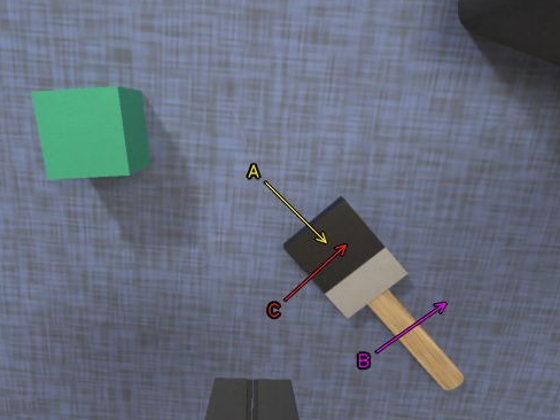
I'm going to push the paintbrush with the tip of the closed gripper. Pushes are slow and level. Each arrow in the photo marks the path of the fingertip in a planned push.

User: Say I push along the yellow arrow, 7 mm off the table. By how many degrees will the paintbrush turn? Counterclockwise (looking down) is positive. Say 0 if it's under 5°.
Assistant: 0
